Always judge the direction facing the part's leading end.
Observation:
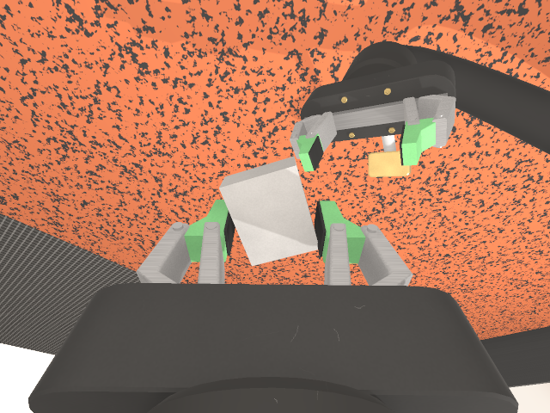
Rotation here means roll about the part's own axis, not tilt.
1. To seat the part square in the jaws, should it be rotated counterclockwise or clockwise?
Counterclockwise
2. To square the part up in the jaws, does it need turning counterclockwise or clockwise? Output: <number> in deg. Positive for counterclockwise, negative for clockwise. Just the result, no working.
18
